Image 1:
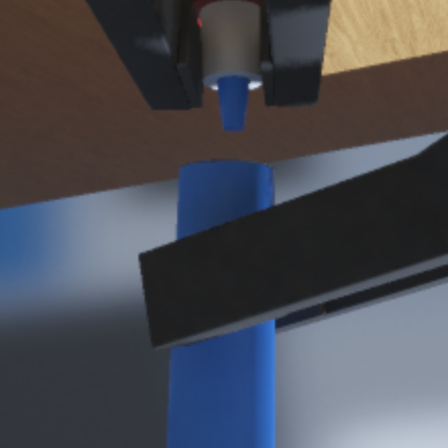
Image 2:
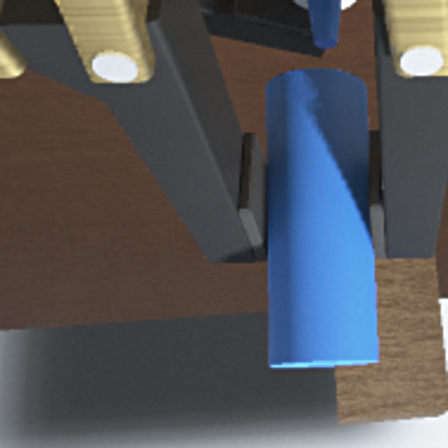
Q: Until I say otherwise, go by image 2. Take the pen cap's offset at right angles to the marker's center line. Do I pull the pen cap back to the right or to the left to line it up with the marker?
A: right

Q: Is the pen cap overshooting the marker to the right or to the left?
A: left

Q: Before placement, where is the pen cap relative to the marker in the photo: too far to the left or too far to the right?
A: It's too far to the left.

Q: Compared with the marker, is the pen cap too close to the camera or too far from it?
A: Too far

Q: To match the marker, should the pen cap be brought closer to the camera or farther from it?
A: Closer

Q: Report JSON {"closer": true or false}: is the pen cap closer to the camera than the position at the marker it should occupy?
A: {"closer": false}

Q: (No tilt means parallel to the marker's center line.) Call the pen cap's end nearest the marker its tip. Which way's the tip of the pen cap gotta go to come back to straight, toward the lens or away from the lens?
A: Away

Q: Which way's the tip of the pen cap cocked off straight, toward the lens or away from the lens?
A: Toward
